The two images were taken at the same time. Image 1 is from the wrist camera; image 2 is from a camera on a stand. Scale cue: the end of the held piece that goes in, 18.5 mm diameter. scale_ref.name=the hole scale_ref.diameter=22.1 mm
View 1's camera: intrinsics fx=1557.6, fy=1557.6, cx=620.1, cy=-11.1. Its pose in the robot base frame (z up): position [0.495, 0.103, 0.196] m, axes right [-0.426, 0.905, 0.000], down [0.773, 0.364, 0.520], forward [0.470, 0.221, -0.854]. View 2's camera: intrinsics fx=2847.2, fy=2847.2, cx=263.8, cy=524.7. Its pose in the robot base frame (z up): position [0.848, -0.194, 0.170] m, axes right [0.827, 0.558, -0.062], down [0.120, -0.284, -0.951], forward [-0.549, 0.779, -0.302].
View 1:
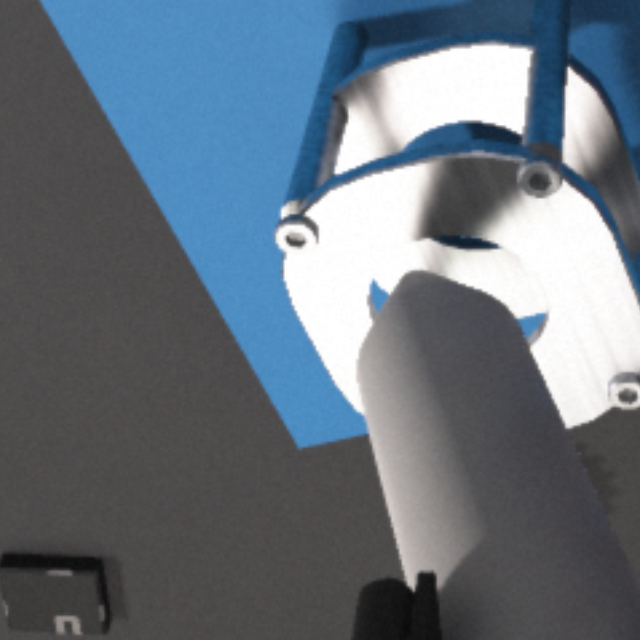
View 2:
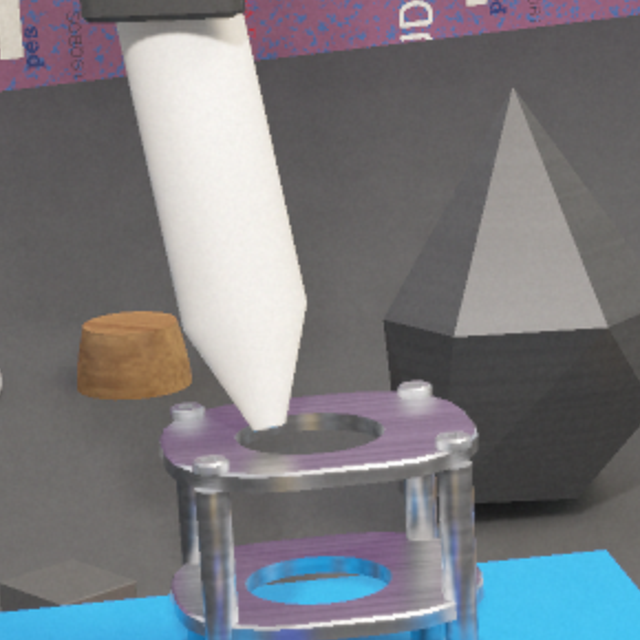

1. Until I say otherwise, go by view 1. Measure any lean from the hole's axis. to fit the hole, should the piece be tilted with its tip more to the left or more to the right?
right

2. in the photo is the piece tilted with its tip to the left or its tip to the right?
left

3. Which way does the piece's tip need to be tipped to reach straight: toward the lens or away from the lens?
Toward the lens, by 15°.

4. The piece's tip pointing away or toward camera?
away
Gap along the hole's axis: 2.3 mm
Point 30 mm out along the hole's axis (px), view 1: (433, 505)
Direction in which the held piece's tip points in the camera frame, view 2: [0.21, 0.98, -0.02]
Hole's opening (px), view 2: (309, 433)
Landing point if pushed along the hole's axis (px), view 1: (417, 273)
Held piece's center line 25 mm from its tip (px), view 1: (456, 403)

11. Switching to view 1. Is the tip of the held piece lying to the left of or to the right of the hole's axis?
Left
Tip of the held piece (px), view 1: (415, 286)
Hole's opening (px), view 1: (458, 306)
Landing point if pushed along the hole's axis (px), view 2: (270, 442)

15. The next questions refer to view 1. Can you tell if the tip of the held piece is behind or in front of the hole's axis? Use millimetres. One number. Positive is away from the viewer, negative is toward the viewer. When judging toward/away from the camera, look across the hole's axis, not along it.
-4.4

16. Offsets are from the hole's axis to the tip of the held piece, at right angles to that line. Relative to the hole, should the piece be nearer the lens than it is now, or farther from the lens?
Farther
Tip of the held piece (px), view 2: (269, 427)
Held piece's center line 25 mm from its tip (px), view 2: (232, 261)

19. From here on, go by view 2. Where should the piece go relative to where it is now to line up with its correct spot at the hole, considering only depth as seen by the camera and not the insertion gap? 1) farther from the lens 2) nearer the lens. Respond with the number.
1

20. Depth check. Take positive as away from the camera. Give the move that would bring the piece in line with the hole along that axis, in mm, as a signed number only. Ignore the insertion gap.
+3.7
